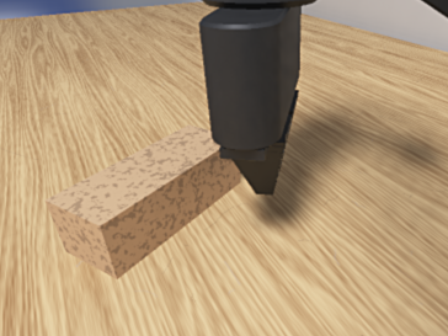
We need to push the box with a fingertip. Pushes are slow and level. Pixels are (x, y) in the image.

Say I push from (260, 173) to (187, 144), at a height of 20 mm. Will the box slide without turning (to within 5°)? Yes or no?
No
